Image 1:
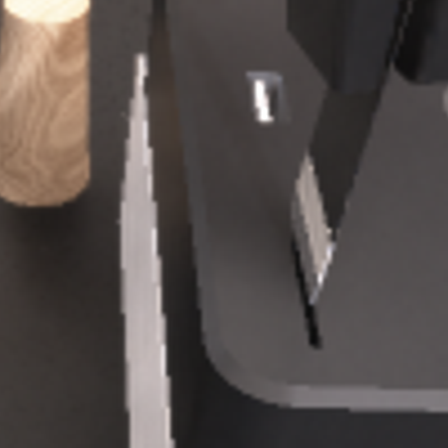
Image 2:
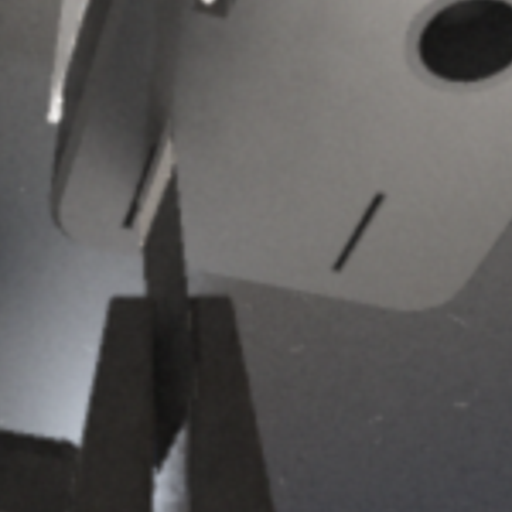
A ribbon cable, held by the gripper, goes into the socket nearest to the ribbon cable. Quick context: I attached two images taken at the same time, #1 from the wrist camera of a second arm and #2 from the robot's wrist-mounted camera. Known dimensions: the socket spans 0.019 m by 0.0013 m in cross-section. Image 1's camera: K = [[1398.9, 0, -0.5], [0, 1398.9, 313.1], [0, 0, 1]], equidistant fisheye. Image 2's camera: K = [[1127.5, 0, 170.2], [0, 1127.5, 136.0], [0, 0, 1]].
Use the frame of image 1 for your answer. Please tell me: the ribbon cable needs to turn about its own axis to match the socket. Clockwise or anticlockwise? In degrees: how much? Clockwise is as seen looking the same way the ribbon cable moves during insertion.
clockwise, 1°
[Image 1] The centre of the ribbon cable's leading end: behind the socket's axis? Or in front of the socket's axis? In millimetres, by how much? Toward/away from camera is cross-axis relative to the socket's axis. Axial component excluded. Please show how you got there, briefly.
Image 1: leading end at (301, 255), socket at (306, 291)
Image 2: leading end at (154, 160), socket at (142, 188)
Let g be the gap along the axis, d the offset away from image 1's camera, and s the offset to the right in image 1
s ≈ -1.7 mm
In image 1 it looks 4.3 mm out along the axis: 0.74 g + 0.67 d = 4.3
In image 2 it looks -4.4 mm out along the axis: 0.7 g - 0.61 d + 0.37 s = -4.4
Solving: g = 0.1 mm, d = 6.3 mm
Final answer: behind, 6.3 mm
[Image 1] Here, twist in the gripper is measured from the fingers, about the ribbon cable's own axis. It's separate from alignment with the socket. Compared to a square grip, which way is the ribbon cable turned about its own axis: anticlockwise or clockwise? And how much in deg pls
clockwise, 16°
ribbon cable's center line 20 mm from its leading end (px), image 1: (340, 130)
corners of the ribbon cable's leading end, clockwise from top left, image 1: (290, 210), (293, 211), (313, 303), (310, 302)
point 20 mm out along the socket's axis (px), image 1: (336, 165)
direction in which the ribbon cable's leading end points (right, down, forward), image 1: [-0.10, 0.71, 0.70]
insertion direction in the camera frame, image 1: [-0.03, 0.71, 0.70]
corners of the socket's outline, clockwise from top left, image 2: (154, 144), (162, 146), (130, 228), (122, 227)
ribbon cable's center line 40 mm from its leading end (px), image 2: (172, 376)
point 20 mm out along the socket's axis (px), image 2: (139, 285)
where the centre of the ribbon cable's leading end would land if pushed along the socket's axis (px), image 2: (154, 159)
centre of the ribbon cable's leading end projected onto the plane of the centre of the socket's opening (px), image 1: (301, 256)
